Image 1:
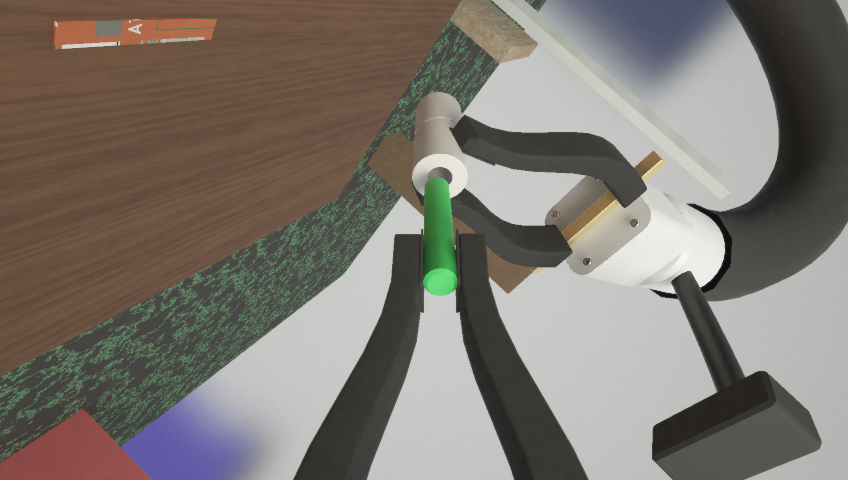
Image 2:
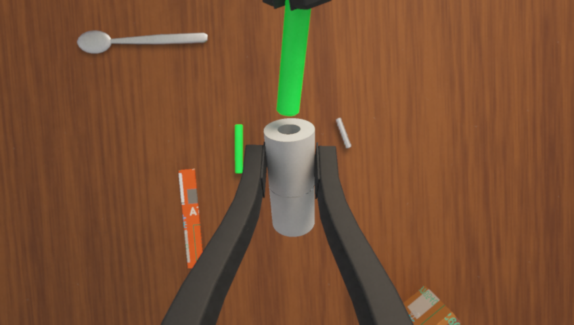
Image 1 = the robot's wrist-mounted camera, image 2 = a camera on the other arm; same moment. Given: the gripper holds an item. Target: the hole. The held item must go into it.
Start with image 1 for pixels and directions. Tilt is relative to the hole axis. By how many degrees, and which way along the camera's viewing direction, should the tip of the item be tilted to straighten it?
9° toward the camera
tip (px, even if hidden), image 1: (436, 187)
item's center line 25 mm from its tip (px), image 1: (438, 219)
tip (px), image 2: (287, 113)
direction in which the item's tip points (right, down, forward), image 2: [-0.10, 0.88, 0.46]
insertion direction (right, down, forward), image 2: [0.05, 0.84, 0.54]
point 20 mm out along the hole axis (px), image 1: (440, 208)
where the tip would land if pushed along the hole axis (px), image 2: (288, 127)
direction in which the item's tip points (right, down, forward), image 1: [0.01, -0.54, 0.84]

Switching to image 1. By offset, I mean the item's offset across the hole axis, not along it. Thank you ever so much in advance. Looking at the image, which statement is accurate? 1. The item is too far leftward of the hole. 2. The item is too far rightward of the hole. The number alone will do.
1
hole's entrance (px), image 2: (289, 129)
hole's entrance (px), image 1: (439, 177)
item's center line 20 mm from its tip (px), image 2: (292, 65)

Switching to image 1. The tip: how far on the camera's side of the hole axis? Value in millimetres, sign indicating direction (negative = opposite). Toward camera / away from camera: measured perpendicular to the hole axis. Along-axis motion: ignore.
0.4

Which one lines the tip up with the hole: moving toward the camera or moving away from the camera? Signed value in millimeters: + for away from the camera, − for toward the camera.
0.4
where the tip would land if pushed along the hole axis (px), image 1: (436, 176)
